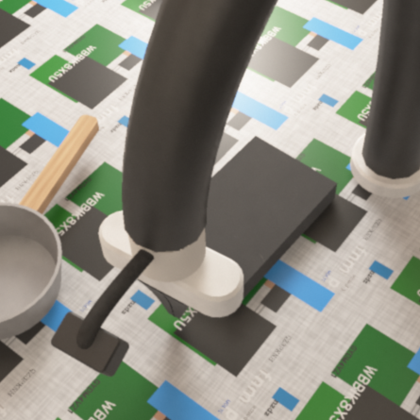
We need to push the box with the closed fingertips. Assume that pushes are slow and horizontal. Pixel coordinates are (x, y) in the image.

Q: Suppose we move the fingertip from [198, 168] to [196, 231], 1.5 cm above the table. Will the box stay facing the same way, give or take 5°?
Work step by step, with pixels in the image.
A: In the image, it goes mostly down.
The center of mass is at [245, 216].
The push's line passes left of the center of mass.
Pushing down, left of the center of mass, turns it counterclockwise.
Answer: No.
